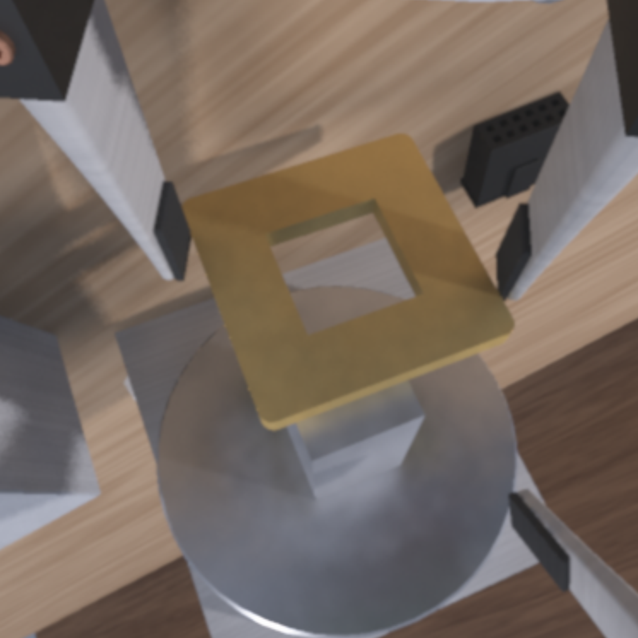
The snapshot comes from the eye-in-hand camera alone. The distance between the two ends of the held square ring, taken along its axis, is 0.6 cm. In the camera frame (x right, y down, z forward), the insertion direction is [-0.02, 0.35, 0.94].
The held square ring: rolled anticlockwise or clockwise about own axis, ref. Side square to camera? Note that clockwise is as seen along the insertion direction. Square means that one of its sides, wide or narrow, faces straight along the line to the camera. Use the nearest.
Anticlockwise
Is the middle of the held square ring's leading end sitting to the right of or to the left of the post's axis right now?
Left
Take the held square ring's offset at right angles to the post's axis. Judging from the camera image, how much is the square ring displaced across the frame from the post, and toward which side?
1.8 mm toward the left
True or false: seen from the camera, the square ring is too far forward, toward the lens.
False
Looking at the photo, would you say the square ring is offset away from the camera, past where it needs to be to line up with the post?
Yes
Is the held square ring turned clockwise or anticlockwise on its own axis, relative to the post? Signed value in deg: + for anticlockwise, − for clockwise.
-1
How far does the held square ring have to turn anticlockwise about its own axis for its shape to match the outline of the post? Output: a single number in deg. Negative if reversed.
1
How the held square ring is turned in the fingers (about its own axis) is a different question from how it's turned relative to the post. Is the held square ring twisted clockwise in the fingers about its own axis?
No
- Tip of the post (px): (345, 384)
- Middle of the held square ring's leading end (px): (342, 276)
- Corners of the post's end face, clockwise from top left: (267, 354), (375, 314), (425, 415), (311, 461)
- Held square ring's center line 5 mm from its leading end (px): (342, 264)
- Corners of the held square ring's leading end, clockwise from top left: (184, 216), (404, 146), (512, 340), (266, 434)
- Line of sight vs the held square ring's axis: 31°
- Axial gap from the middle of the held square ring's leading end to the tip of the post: 0.2 mm
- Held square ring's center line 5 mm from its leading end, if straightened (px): (342, 264)
